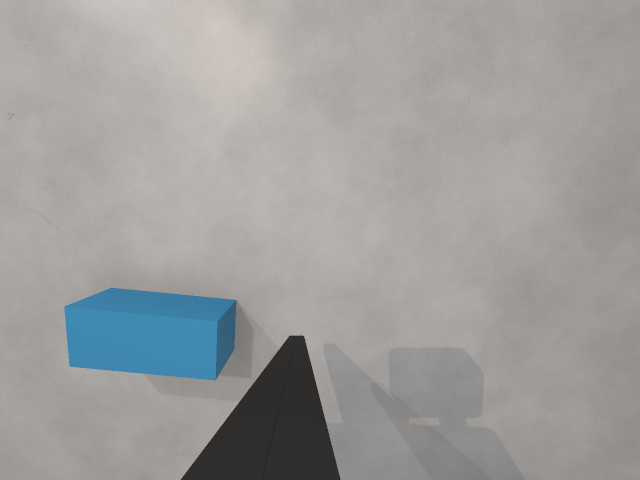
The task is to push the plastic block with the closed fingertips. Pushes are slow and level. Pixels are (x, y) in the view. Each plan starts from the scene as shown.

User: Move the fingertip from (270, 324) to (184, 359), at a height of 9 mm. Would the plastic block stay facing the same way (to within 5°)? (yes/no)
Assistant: no

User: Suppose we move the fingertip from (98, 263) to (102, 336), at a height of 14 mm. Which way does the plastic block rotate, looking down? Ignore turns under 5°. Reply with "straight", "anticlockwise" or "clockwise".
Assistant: anticlockwise

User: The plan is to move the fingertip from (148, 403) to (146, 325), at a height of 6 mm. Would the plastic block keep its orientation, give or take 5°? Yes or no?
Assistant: No

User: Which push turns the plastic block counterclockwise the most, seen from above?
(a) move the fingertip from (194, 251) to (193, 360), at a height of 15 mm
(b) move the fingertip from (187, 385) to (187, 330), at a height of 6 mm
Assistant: (b)

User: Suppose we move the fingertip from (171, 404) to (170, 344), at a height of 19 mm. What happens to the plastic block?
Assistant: It slides, and turns counterclockwise by about 20° (seen from above).

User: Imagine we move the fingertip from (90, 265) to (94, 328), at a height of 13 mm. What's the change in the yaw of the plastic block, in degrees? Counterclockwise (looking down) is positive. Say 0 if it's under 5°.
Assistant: 25

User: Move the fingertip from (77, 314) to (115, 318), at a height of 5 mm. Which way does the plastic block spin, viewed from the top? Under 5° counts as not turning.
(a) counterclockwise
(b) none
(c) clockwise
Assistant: b

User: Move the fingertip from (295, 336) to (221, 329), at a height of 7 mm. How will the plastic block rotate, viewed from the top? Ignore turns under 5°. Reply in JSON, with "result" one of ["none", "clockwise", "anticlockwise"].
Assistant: {"result": "none"}

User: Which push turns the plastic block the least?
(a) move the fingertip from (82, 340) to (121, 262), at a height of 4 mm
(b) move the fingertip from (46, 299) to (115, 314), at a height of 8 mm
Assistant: (b)

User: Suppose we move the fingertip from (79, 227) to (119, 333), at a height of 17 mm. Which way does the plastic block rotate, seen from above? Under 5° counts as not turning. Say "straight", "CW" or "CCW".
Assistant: CCW
